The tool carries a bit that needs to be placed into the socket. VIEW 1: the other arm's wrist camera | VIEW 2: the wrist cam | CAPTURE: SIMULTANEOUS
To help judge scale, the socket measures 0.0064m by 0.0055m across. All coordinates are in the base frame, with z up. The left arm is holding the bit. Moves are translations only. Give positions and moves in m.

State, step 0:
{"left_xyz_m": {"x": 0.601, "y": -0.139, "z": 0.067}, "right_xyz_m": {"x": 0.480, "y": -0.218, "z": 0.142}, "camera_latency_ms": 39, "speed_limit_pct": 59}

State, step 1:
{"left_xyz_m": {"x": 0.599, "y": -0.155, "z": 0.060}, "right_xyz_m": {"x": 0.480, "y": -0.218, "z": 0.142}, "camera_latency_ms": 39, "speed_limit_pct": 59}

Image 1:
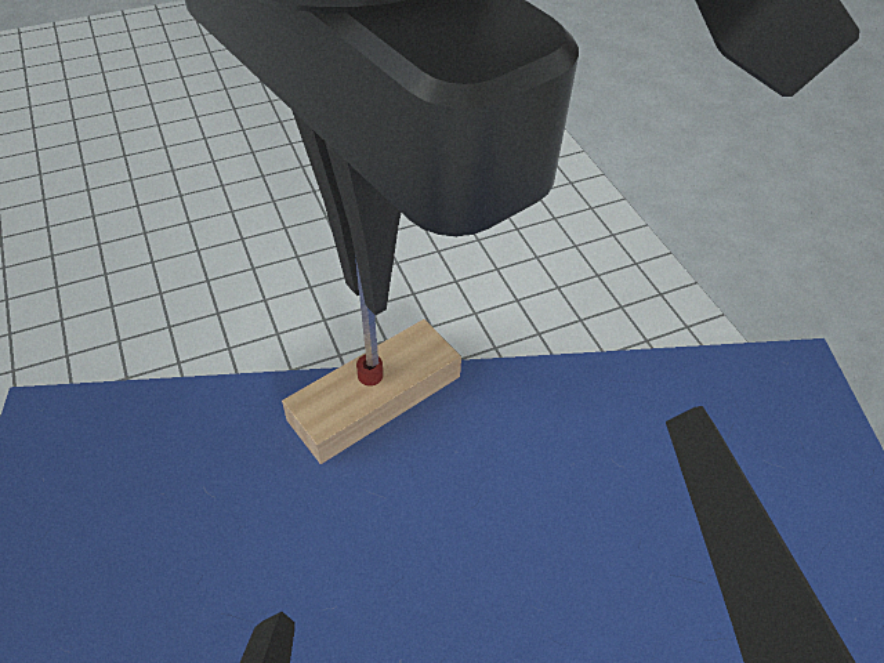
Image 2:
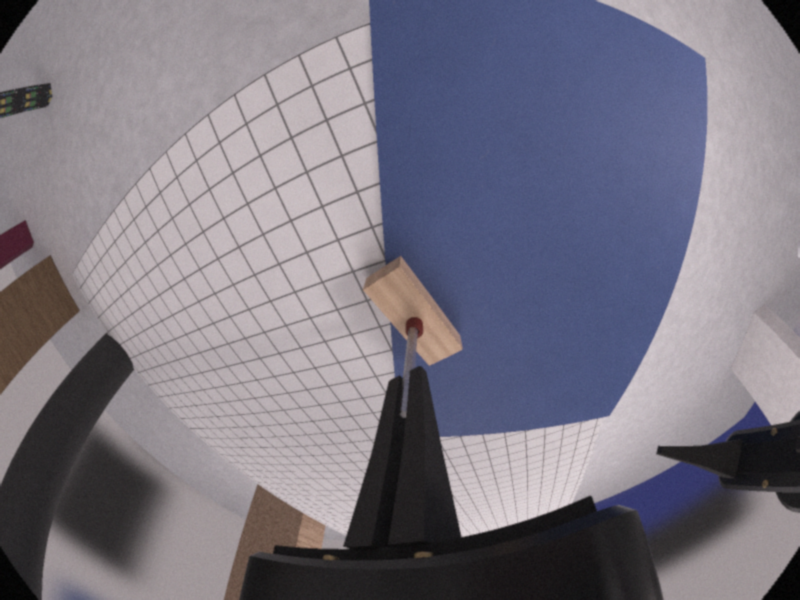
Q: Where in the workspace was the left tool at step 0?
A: {"x": 0.601, "y": -0.139, "z": 0.067}

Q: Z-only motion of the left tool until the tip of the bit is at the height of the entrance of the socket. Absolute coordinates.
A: {"x": 0.599, "y": -0.155, "z": 0.060}

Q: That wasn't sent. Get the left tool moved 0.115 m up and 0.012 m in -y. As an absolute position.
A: {"x": 0.599, "y": -0.167, "z": 0.175}
